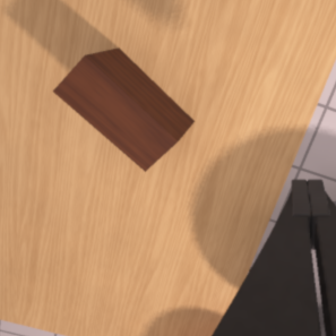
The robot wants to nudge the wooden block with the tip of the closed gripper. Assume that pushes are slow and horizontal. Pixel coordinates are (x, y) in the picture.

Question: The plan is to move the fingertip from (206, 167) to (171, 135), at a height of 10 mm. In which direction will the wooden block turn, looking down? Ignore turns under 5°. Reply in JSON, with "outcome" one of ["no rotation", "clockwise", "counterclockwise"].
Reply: {"outcome": "no rotation"}
